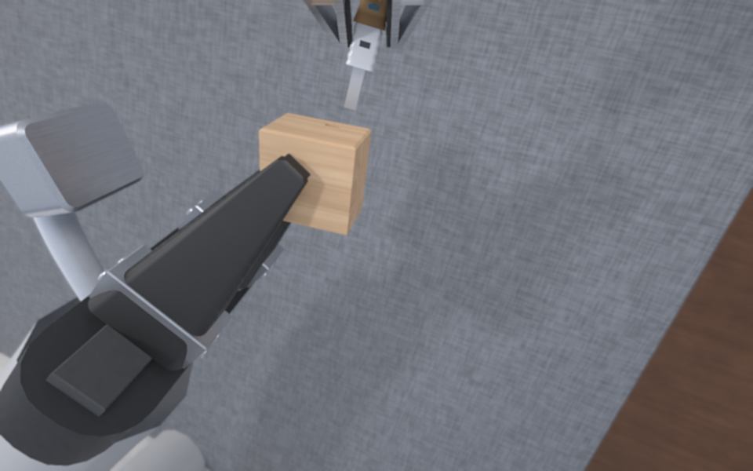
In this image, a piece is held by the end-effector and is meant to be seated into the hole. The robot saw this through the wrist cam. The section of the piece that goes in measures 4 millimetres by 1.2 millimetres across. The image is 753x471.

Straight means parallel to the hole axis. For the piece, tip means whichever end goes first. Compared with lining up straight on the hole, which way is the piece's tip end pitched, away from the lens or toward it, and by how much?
Toward the lens, 2.9°
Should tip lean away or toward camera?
away
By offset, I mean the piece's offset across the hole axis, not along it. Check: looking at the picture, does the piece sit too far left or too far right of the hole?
Too far right
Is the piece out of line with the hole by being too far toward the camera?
No
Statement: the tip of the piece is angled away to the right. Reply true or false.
false
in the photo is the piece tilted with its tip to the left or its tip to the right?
left
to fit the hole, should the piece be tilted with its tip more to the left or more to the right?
right
